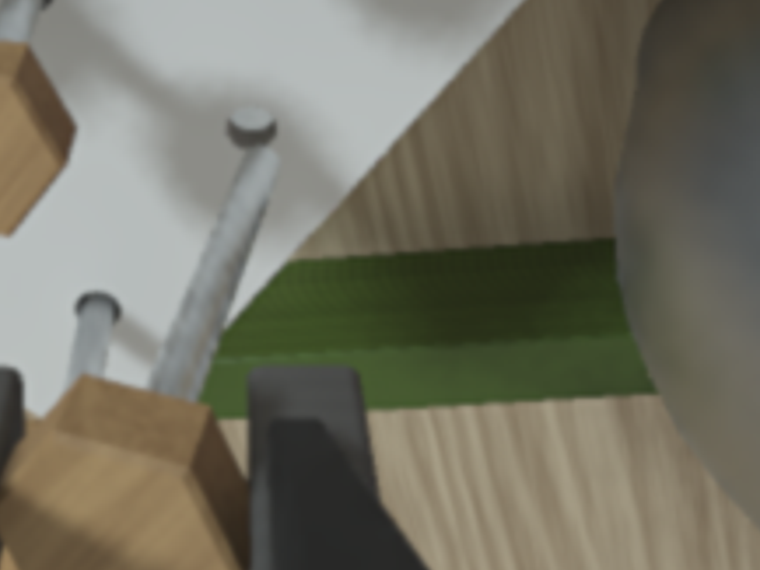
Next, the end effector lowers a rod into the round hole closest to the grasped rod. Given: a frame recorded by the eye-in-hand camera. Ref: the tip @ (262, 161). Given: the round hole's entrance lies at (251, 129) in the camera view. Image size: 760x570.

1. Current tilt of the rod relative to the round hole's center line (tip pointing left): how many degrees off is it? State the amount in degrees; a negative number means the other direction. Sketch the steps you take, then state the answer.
Tip at (262, 161)
30 mm back along its center line: (186, 354)
If it were straight, that would be at (260, 388)
The difference has a component of 74.2 px left
At about 12.52 px/mm, that's 74.2 / 12.52 = 5.9 mm
Its tail end leans asin(5.9 / 30) = 11° that way, so its tip points right
Answer: -11
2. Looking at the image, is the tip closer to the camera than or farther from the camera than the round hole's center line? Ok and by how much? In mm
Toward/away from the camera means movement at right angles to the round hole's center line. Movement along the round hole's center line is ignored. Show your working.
Tip at (262, 161), round hole at (251, 129)
Gap along the axis ≈ 5.1 mm
Pushed straight in, it lands at (262, 133)
Its miss has a component of 3.7 px farther from the camera
Scale that way ≈ 7.79 px/mm
Offset = 3.7 / 7.79 = 0.5 mm
Answer: 0.5 mm farther
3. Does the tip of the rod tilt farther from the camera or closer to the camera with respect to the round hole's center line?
farther
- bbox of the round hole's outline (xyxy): [226, 107, 276, 150]
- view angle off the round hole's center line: 34°
